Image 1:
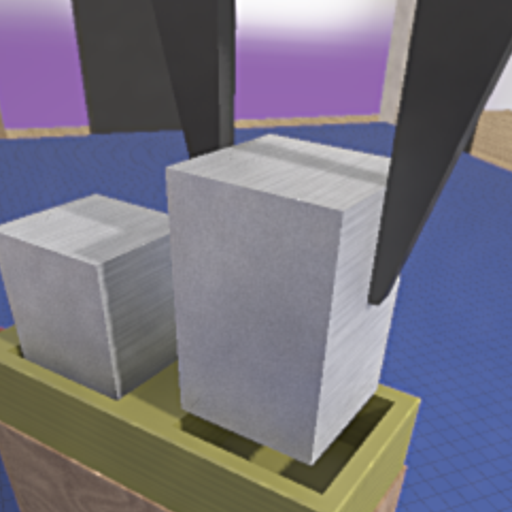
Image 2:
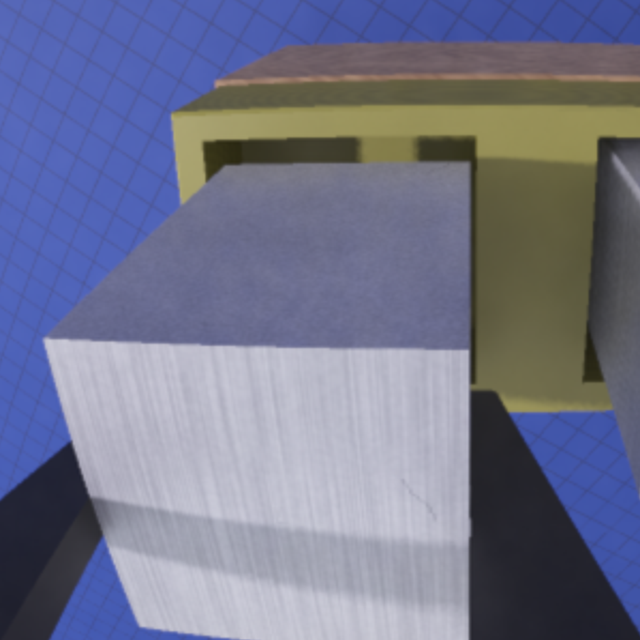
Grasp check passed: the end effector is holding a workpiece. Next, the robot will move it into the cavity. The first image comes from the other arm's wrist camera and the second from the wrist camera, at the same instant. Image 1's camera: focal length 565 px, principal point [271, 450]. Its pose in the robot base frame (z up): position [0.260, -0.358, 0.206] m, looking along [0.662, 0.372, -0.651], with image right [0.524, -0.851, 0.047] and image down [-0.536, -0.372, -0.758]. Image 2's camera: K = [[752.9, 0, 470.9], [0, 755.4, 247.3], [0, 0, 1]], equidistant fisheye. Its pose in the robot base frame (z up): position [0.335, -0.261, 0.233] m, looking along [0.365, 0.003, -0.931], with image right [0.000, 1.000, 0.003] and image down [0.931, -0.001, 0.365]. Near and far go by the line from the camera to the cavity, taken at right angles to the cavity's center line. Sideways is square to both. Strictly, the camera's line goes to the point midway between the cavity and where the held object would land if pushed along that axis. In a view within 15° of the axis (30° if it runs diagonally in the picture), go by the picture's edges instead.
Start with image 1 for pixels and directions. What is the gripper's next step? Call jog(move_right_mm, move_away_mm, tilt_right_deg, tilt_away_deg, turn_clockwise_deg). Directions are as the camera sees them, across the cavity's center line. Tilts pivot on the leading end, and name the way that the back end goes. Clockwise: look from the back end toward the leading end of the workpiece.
jog(2.3, -1.2, 0, 0, 0)
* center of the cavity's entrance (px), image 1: [288, 413]
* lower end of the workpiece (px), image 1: [282, 398]
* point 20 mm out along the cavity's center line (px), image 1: [292, 362]
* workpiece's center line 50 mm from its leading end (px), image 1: [294, 249]
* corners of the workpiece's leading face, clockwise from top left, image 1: [181, 408], [260, 347], [376, 389], [311, 465]
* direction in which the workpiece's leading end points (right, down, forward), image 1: [-0.05, 0.76, 0.65]
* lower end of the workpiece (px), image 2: [351, 278]
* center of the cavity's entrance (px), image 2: [342, 268]
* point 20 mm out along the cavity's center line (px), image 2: [326, 311]
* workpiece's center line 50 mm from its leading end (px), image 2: [301, 421]
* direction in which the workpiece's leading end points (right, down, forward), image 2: [0.00, -0.37, 0.93]
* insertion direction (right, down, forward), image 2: [0.00, -0.37, 0.93]
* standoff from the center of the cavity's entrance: 5.1 mm
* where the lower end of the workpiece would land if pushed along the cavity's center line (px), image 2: [355, 268]
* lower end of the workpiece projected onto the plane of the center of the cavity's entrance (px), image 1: [281, 411]
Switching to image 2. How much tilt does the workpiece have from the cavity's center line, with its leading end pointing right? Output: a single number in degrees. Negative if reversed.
0
